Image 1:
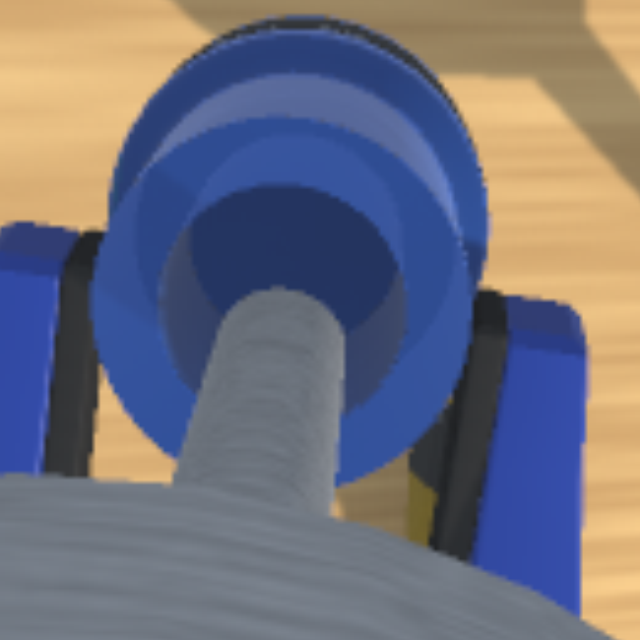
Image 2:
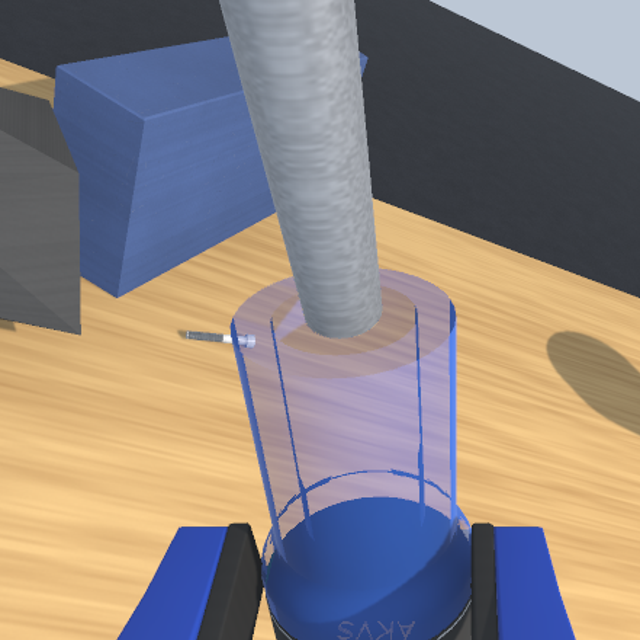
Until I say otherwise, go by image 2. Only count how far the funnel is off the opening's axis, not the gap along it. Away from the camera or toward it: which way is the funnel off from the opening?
toward

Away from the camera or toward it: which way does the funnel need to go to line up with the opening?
away

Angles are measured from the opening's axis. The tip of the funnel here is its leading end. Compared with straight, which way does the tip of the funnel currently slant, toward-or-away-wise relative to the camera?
Away from the camera

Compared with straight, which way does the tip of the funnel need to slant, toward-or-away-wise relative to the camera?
Toward the camera

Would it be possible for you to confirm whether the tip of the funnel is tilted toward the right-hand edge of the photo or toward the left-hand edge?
It is tilted toward the right-hand edge.

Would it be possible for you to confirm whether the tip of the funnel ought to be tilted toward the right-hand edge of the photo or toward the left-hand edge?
It ought to be tilted toward the left-hand edge.

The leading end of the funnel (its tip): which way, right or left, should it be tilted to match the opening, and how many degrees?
Left, 3.0°
